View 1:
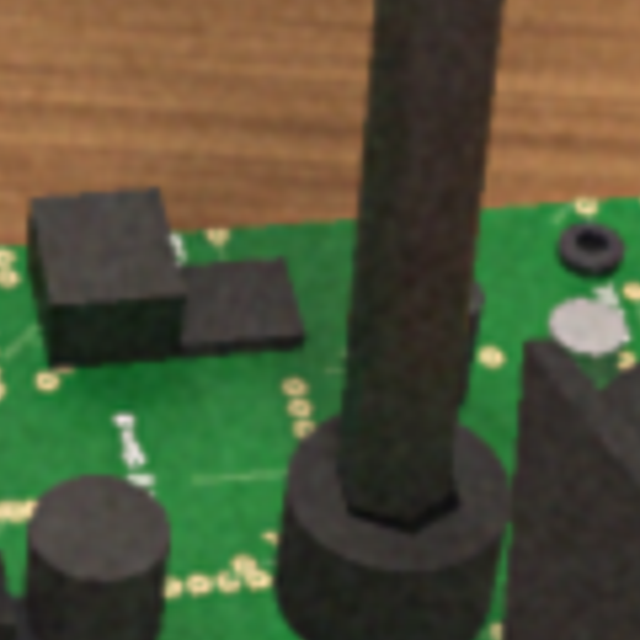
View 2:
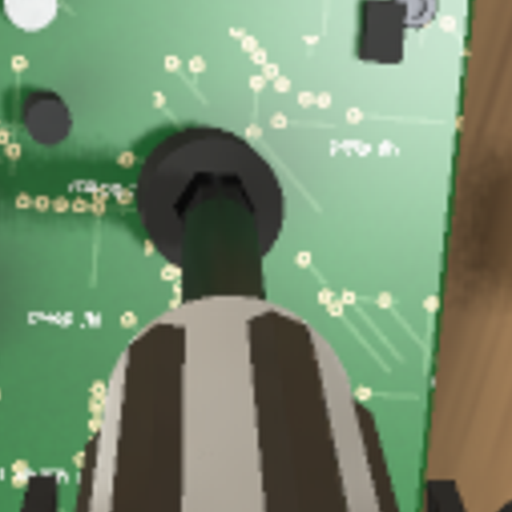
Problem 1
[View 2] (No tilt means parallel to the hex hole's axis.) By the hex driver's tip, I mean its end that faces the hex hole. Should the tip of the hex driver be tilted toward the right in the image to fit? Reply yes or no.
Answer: no
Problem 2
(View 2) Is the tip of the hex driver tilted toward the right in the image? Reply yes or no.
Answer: yes
